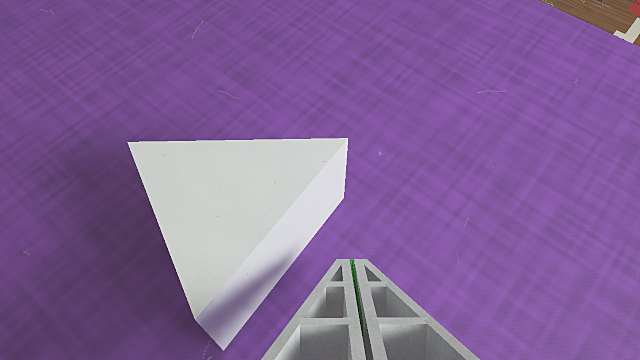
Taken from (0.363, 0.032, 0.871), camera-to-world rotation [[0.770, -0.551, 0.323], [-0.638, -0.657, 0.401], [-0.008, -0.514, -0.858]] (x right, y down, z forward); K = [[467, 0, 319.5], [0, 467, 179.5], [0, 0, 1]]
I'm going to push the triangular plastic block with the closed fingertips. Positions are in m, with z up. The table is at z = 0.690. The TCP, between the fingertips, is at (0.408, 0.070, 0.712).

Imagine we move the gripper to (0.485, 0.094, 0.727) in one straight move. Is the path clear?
Yes.

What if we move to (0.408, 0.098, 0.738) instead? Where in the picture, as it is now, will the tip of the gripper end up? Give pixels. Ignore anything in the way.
(299, 181)

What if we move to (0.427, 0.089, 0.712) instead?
(356, 202)
